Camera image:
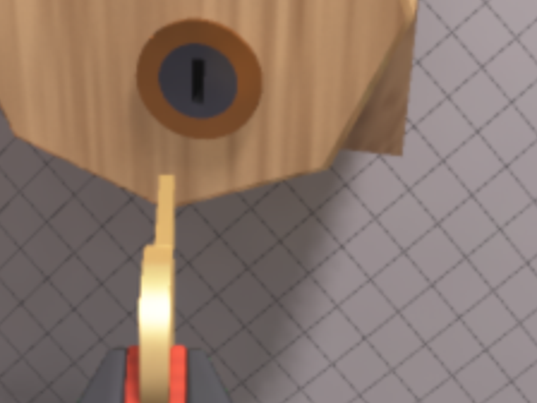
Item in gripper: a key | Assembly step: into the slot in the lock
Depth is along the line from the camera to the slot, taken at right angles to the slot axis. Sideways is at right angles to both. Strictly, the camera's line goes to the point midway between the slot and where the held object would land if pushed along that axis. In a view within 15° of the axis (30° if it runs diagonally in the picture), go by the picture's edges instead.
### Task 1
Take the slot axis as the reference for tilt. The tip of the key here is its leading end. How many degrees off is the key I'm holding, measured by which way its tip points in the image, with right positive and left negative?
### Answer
-12°

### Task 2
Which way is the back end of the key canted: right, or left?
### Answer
It's canted right.

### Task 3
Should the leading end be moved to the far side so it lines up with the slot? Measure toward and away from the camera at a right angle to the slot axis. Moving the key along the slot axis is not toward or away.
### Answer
No

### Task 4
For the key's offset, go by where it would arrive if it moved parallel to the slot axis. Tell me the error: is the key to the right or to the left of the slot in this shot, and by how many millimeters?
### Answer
To the right, 5 millimeters

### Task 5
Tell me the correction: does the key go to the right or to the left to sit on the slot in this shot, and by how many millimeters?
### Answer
To the left, 5 millimeters

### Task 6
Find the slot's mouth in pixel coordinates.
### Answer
(197, 81)

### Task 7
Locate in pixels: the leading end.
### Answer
(167, 190)

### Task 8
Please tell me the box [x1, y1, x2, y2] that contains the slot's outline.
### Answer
[191, 58, 204, 104]

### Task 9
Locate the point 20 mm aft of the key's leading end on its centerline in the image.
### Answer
(164, 259)

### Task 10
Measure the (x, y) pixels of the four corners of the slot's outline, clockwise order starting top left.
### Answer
(191, 58), (204, 59), (204, 104), (191, 103)

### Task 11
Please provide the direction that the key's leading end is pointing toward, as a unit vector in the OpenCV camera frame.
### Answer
[0.01, -0.56, 0.83]

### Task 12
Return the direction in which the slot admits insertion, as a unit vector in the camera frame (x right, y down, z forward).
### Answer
[0.24, -0.54, 0.80]

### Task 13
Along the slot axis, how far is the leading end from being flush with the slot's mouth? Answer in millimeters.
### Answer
24 mm

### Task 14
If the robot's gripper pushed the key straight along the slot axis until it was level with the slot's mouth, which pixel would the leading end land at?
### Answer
(202, 126)

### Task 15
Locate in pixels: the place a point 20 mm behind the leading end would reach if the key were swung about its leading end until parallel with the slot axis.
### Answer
(131, 256)
